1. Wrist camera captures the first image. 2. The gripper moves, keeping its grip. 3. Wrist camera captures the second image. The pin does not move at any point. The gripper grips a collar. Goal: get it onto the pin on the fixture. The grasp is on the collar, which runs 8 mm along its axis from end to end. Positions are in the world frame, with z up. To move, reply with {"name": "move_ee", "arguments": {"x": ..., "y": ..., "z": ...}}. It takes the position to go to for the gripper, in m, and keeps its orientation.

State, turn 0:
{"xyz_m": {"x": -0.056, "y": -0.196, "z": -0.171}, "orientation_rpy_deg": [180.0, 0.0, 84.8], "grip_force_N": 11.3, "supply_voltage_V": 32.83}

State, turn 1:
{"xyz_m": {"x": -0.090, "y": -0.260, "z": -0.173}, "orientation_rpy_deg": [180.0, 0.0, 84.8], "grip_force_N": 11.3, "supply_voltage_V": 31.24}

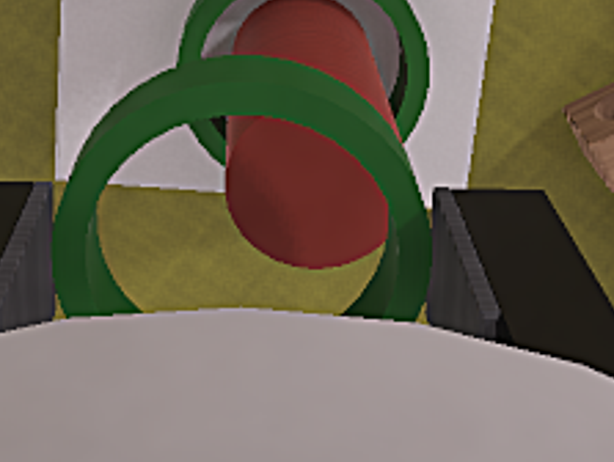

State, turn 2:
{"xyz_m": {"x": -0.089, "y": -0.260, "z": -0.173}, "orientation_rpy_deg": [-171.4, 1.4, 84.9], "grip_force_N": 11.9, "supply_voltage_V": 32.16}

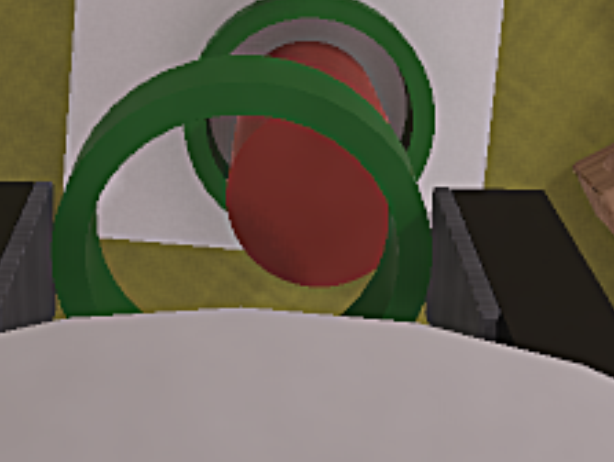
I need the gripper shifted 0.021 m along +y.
{"name": "move_ee", "arguments": {"x": -0.089, "y": -0.239, "z": -0.173}}
